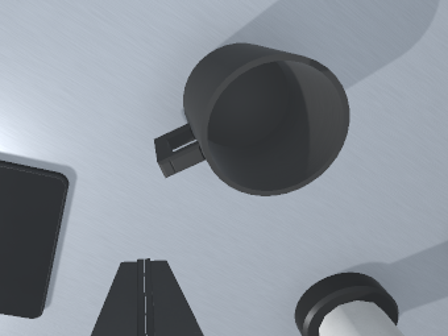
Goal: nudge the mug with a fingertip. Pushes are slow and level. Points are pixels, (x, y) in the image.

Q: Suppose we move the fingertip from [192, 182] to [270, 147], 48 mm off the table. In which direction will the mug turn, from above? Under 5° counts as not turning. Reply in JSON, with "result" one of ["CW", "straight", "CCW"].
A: {"result": "CCW"}
